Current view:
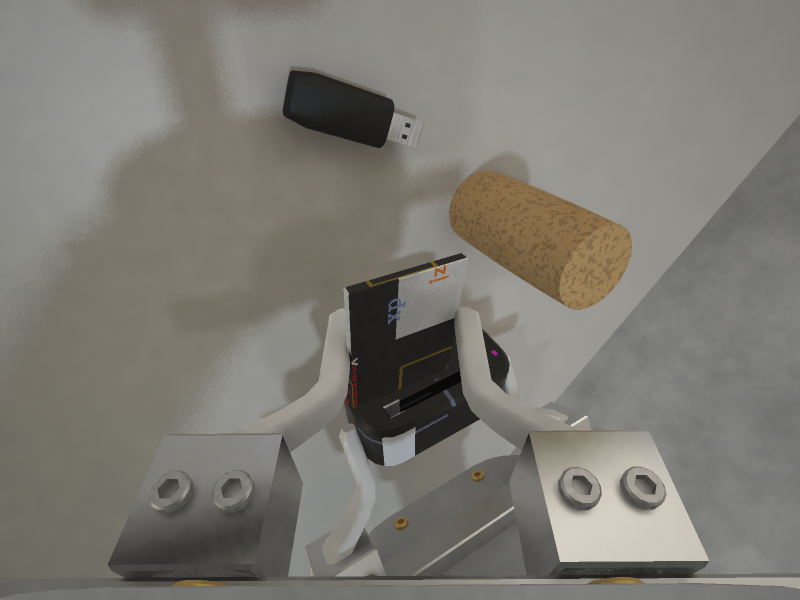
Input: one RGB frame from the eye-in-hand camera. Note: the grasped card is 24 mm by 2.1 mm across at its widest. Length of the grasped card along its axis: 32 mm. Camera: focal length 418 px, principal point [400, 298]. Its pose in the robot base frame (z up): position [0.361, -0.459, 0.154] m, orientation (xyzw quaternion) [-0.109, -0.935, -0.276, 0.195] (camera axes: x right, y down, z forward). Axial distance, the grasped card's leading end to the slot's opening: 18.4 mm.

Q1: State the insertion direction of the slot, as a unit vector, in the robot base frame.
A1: [0.00, 0.98, -0.19]
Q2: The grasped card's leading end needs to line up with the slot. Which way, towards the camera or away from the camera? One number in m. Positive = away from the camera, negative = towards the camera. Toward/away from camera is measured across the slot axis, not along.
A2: 0.010
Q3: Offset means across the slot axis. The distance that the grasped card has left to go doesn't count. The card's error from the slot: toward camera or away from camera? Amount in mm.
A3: Toward camera, 10 mm.
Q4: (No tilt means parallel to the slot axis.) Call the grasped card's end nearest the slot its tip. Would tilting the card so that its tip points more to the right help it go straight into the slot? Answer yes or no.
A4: yes
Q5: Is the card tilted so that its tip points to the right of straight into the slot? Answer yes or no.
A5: no
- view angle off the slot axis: 33°
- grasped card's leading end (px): [400, 384]
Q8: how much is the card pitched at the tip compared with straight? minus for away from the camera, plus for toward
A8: +3°
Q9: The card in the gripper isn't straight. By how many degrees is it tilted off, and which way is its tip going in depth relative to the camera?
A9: 3°, tip toward the camera
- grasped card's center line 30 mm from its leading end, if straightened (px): [398, 286]
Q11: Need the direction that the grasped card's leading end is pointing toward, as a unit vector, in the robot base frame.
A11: [0.08, 0.98, -0.17]
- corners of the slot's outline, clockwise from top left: [384, 407], [461, 368], [468, 376], [390, 416]
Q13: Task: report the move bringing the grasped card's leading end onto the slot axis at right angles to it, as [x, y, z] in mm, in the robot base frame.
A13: [-10.8, -1.2, -6.0]
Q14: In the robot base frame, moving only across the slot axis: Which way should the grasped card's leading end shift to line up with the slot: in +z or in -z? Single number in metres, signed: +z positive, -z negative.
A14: -0.006
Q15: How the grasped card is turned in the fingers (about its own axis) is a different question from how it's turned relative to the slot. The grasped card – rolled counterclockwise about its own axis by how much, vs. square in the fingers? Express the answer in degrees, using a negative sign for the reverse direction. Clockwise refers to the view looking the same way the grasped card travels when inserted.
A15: 29
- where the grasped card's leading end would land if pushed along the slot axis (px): [401, 426]
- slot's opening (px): [427, 391]
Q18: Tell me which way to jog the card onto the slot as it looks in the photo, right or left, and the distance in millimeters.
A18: Right, 7 millimeters
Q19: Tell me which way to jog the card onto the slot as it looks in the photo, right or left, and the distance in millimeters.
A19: Right, 7 millimeters
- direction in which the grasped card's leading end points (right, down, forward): [-0.05, 0.76, 0.65]
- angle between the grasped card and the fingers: 93°
